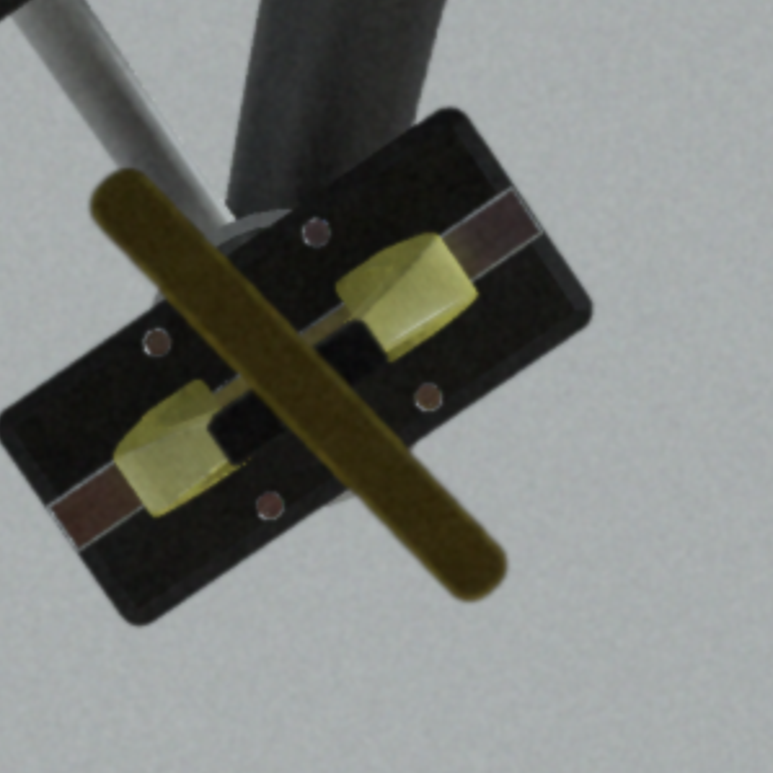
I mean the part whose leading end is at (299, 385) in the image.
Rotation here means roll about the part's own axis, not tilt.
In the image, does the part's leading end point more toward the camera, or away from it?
toward
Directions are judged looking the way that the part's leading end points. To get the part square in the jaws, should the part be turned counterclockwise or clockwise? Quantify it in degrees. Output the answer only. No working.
9.4 degrees counterclockwise
